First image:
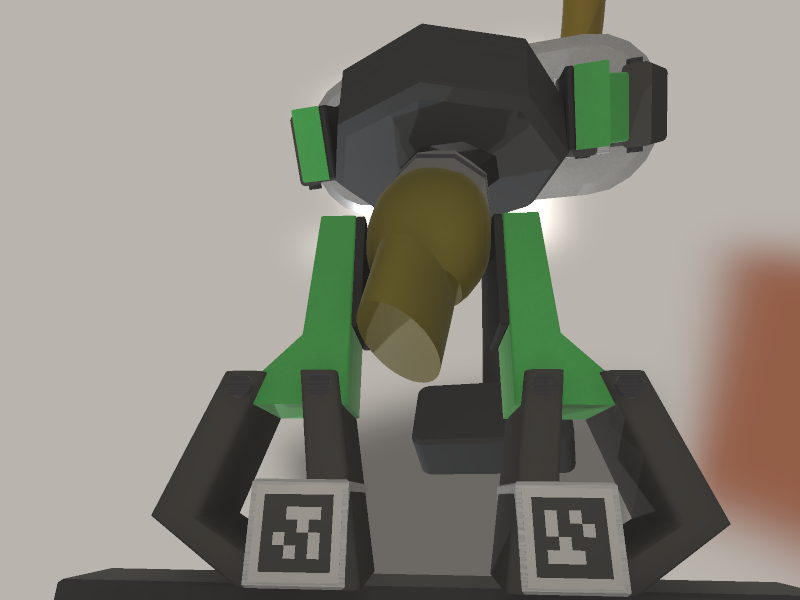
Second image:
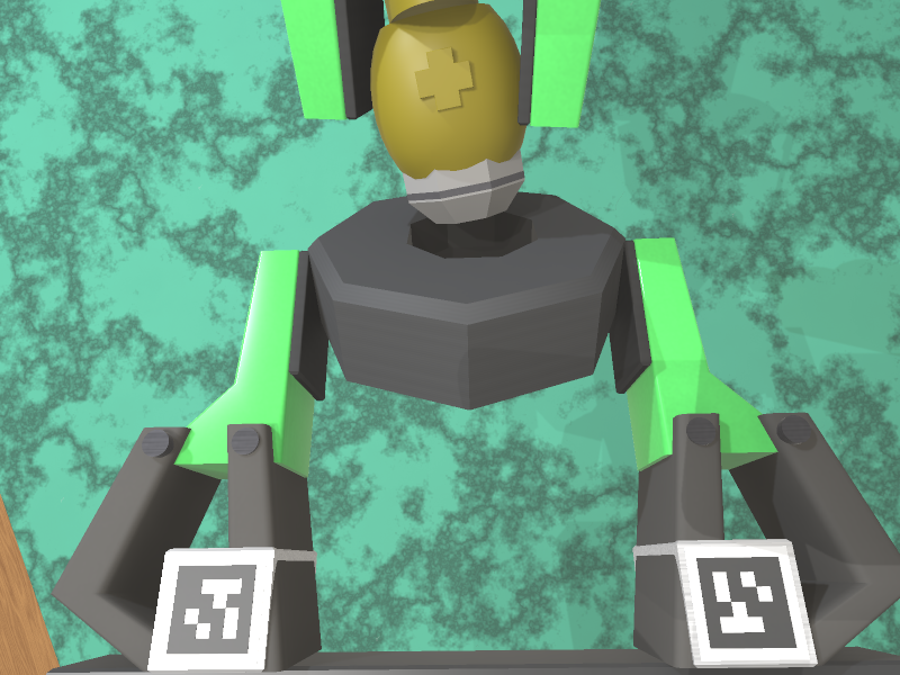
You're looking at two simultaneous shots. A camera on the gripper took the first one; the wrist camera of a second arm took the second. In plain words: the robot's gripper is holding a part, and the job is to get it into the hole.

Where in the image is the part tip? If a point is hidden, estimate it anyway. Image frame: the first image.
[447, 171]
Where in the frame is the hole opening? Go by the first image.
[450, 173]
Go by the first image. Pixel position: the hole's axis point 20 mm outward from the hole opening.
[449, 243]
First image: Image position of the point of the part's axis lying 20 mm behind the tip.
[430, 234]
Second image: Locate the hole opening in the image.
[471, 231]
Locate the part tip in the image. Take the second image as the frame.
[471, 214]
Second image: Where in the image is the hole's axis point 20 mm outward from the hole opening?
[469, 121]
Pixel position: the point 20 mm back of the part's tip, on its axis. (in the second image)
[451, 105]
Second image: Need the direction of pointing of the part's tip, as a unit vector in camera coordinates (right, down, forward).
[0.20, 0.92, 0.34]
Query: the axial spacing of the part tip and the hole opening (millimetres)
1.9 mm
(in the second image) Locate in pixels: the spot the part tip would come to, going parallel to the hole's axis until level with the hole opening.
[471, 224]
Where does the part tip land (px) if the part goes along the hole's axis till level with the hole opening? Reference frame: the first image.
[447, 164]
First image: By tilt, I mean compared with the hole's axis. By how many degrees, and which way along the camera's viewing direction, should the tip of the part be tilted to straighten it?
10° toward the camera
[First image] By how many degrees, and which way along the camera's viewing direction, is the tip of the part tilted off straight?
10° away from the camera
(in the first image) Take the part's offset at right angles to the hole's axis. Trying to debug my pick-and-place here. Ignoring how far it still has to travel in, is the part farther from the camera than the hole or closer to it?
Closer
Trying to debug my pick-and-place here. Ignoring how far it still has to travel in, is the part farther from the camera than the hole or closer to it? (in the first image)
Closer
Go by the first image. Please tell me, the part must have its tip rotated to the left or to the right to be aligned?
To the left.
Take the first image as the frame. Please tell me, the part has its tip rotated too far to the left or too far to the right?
Too far to the right.
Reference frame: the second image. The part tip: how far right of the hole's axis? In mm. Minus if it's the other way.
0.0
